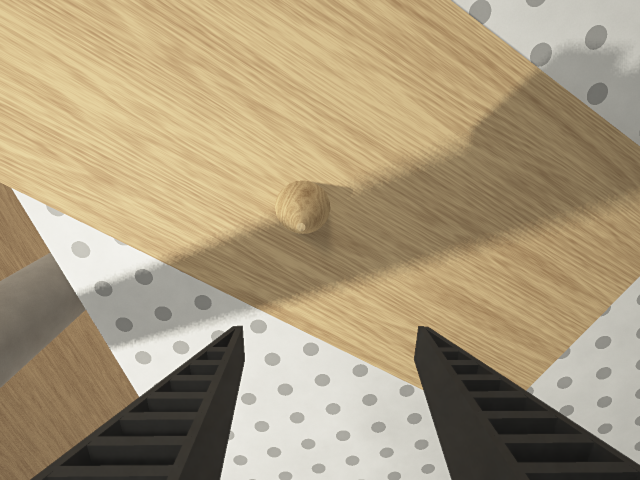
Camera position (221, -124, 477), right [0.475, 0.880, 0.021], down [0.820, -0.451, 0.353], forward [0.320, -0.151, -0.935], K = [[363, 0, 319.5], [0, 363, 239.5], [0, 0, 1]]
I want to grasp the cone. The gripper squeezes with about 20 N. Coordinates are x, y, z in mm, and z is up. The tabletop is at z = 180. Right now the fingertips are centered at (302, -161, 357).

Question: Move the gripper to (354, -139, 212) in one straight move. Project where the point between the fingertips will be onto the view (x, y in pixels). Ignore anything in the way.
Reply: (375, 268)

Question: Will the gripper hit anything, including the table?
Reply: No.

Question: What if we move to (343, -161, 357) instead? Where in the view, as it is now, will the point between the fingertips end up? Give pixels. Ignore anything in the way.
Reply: (374, 412)

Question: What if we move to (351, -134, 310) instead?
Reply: (411, 336)

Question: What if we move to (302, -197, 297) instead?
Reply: (269, 303)

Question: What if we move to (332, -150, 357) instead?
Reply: (386, 385)

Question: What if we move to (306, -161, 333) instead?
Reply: (332, 317)

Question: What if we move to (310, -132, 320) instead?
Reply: (387, 284)

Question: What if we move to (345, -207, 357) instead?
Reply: (284, 453)
